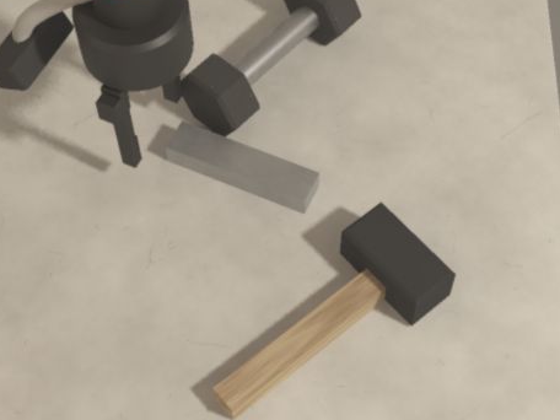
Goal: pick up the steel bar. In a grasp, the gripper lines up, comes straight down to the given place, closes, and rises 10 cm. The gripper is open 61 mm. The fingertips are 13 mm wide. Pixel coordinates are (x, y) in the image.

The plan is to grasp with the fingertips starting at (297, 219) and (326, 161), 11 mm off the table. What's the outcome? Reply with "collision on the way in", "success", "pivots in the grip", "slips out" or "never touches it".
pivots in the grip
